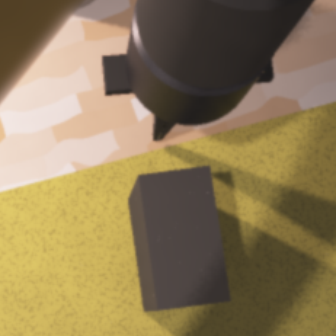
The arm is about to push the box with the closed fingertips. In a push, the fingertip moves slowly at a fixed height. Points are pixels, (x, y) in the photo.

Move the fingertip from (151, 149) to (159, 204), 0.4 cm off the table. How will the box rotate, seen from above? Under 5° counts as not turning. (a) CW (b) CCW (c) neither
c
